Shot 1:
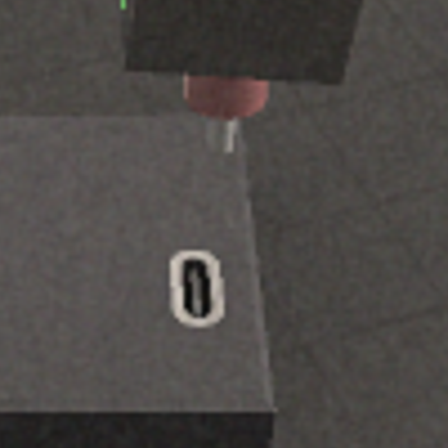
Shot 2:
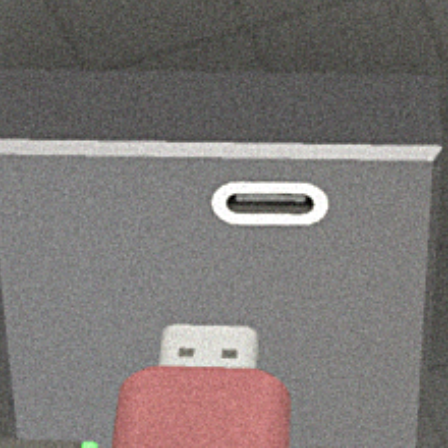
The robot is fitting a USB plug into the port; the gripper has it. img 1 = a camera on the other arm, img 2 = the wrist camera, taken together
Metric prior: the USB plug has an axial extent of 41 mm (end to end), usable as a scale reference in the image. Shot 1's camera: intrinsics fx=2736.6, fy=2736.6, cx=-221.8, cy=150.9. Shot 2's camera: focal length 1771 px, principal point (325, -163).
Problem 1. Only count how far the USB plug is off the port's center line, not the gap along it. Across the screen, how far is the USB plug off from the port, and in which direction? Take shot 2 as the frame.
5 mm to the left
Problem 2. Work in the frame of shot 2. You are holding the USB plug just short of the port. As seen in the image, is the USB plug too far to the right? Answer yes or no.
No
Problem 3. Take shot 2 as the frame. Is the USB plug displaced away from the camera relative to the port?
No
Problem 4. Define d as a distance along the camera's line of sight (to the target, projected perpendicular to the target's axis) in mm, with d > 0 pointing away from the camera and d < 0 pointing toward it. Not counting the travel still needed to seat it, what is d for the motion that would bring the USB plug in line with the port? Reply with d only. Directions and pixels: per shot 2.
1
